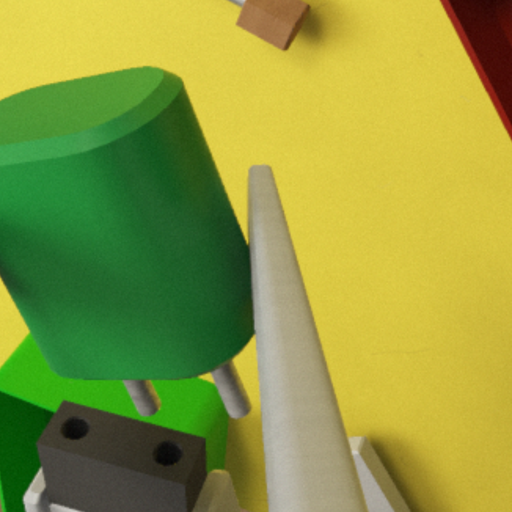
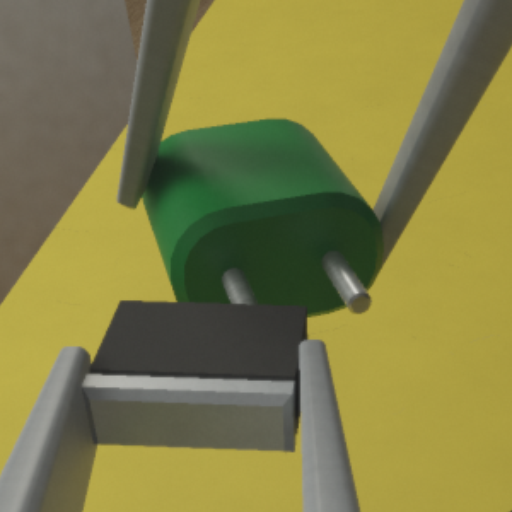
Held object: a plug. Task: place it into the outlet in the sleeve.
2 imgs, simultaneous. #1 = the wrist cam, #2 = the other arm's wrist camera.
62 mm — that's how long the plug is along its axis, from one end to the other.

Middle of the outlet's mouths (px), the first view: (121, 440)
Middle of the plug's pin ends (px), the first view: (195, 410)
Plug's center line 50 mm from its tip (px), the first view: (84, 177)
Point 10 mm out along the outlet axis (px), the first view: (116, 405)
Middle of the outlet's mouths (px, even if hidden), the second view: (216, 331)
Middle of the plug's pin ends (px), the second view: (308, 314)
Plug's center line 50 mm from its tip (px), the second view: (245, 199)
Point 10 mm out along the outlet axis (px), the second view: (225, 298)
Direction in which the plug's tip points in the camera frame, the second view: [0.31, 0.54, -0.78]
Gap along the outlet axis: 10.3 mm
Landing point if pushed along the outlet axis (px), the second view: (302, 349)
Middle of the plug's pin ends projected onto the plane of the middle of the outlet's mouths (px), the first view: (196, 446)
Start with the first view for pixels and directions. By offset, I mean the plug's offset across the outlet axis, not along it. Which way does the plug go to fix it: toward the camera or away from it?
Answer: Away from the camera, 3.5 mm.
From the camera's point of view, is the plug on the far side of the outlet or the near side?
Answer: The near side
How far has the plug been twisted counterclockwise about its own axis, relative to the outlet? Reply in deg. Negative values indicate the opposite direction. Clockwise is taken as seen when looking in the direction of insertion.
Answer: -2
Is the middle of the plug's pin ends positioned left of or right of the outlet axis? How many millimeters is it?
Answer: Right, 13.9 mm
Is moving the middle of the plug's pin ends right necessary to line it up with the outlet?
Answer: No
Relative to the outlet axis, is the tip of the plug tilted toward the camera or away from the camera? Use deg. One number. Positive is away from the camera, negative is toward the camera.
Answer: -12
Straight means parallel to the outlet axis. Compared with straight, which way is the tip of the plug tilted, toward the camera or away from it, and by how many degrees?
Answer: Toward the camera, 12°
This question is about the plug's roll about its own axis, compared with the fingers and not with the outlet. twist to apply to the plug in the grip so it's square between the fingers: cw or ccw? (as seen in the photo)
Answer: ccw
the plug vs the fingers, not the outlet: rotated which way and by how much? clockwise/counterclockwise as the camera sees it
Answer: clockwise, 24°
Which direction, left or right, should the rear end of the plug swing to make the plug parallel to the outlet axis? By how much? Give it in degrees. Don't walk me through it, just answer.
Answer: Right, 17°
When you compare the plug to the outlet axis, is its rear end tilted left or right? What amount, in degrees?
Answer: Left, 17°
